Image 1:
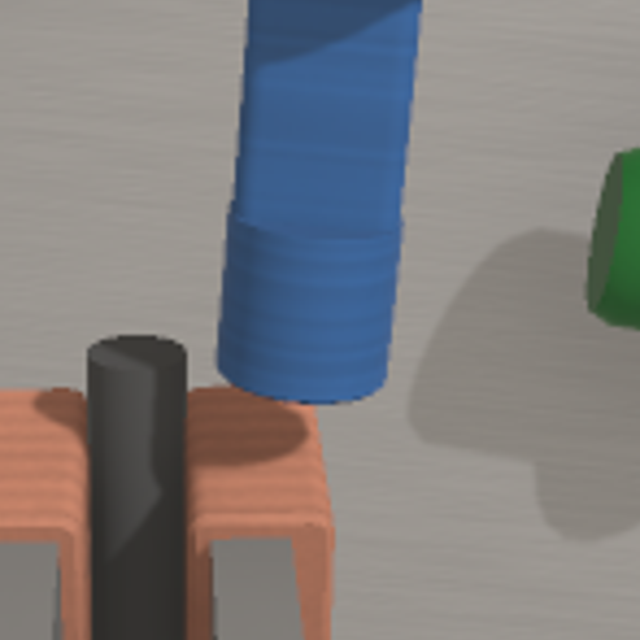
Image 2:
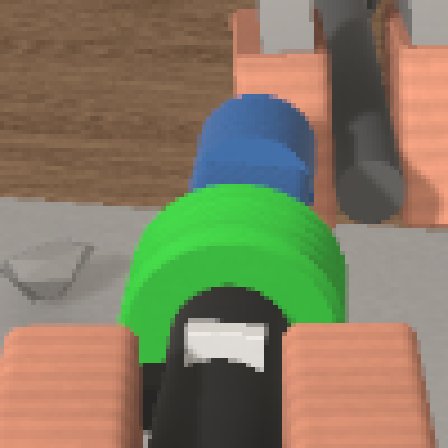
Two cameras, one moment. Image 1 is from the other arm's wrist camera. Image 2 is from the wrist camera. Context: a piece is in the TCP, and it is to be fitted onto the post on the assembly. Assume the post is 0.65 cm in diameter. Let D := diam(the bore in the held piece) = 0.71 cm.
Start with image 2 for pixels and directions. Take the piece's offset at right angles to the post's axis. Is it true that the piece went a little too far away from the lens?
No
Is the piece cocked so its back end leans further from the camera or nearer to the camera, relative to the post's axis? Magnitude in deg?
0°
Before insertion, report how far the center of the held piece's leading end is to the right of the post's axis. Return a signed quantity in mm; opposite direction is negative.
-10.0
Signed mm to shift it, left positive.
-10.0 mm
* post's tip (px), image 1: (136, 352)
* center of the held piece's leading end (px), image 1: (300, 373)
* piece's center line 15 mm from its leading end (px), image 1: (322, 143)
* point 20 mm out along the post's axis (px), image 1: (134, 52)
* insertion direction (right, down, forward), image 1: [0.01, 0.95, 0.31]
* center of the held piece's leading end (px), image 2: (257, 146)
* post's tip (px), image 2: (370, 192)
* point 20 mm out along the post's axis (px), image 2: (386, 287)
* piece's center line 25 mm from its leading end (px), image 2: (241, 266)
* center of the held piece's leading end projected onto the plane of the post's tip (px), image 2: (257, 144)
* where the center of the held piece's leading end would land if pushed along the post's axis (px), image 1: (300, 381)
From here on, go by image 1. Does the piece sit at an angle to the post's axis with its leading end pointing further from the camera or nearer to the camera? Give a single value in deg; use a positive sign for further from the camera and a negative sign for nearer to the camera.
0
